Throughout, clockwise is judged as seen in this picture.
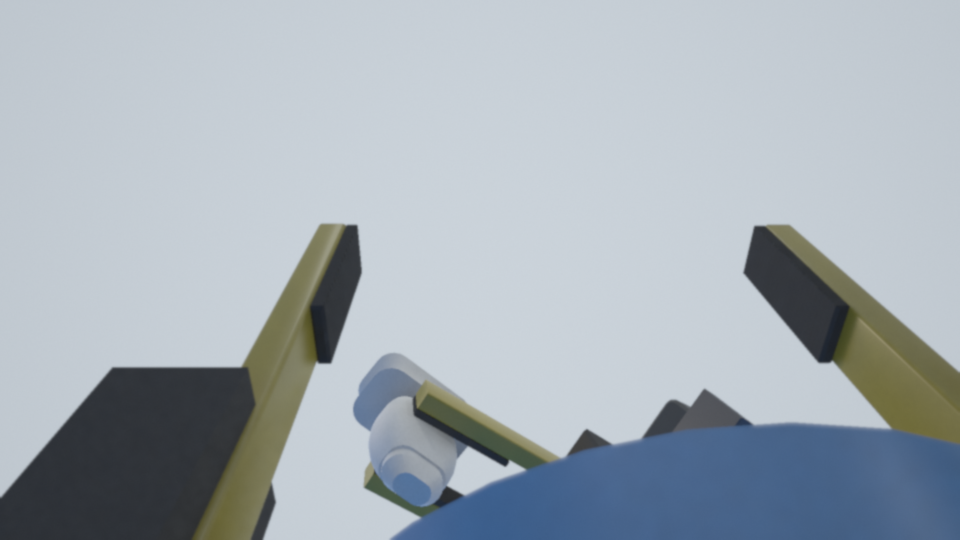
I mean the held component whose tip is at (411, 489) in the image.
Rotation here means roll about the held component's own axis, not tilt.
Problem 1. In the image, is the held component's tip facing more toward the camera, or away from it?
toward
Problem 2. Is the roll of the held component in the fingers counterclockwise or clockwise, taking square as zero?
clockwise
